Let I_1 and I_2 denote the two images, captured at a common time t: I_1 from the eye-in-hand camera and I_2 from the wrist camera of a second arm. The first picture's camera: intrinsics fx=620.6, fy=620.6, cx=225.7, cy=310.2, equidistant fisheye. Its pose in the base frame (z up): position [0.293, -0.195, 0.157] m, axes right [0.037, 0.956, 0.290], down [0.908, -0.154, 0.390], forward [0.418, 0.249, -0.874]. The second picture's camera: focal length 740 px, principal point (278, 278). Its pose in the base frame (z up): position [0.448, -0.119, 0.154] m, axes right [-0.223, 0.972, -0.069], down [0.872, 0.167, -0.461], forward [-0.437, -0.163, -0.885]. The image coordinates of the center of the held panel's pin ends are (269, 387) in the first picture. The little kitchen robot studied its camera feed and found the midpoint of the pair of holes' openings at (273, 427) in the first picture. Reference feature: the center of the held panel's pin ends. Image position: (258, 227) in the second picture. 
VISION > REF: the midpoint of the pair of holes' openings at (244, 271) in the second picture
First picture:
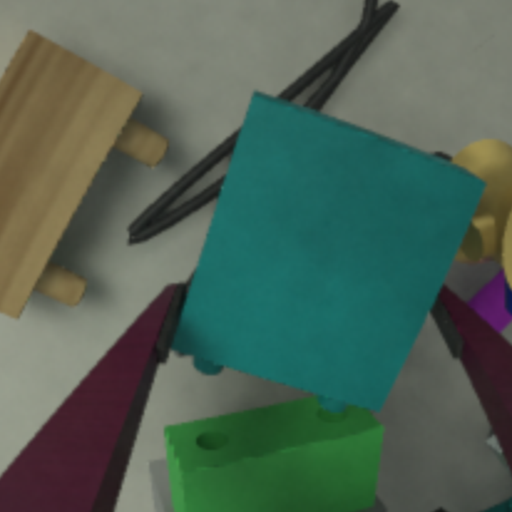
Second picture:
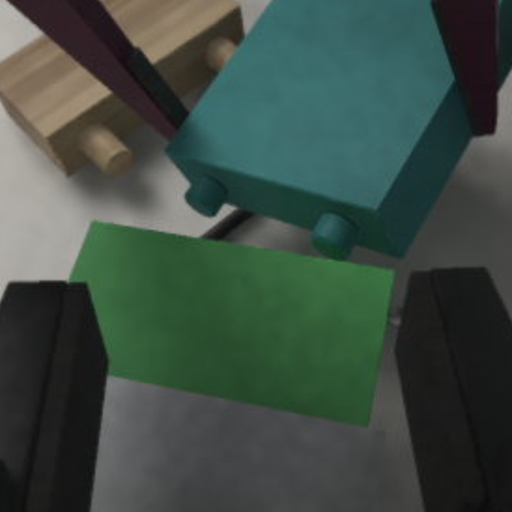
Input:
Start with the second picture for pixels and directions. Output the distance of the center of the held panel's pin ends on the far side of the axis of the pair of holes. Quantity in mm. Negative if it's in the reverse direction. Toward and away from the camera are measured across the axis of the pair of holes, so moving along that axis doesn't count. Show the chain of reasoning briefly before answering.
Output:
The second picture: tip at (258, 227), pair of holes at (244, 271)
The first picture: tip at (269, 387), pair of holes at (273, 427)
Let g be the gap along the axis, d the offset away from the second picture's camera, and s the offset to the right in the second picture
s ≈ 0.2 mm
In the second picture it looks 9.0 mm out along the axis: 0.9 g - 0.43 d = 9.0
In the first picture it looks 10.2 mm out along the axis: 0.81 g + 0.48 d + 0.33 s = 10.2
Solving: g = 11.1 mm, d = 2.3 mm
Answer: +2.3

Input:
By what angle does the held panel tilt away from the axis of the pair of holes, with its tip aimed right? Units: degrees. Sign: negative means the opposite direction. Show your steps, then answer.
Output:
Tip at (258, 227)
50 mm back along its center line: (379, 40)
If it were straight, that would be at (310, 40)
The difference has a component of 64.7 px right
At about 4.56 px/mm, that's 64.7 / 4.56 = 14.2 mm
Its tail end leans asin(14.2 / 50) = 16° that way, so its tip points left
Answer: -16

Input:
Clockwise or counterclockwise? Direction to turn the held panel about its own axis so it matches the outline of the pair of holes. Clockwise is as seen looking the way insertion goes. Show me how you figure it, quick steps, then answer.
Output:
Across its tip, its midline runs from (185, 203) to (344, 255)
Matched to the pair of holes, that would run from (172, 184) to (351, 274)
So it's rolled about 20° clockwise
Answer: counterclockwise

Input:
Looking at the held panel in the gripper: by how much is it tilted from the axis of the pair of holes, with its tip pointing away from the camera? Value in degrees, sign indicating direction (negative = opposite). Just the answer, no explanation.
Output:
+11

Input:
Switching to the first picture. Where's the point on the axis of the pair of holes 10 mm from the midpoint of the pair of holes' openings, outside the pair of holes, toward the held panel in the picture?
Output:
(273, 394)

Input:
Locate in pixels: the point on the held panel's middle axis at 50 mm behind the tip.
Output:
(341, 205)

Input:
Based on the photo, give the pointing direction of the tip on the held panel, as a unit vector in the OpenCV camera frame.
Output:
[-0.30, 0.86, 0.41]

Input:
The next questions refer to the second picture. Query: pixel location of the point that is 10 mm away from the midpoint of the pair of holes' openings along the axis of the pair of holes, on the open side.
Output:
(257, 226)

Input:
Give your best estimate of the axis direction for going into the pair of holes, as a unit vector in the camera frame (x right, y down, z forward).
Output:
[-0.22, 0.87, -0.44]

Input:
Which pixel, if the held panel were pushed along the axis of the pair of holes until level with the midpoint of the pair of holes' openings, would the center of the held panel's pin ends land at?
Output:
(244, 276)

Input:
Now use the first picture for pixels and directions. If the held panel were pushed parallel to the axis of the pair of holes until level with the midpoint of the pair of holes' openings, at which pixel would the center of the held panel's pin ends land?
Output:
(269, 422)

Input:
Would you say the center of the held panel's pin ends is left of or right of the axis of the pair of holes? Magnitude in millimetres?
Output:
left, 1.1 mm
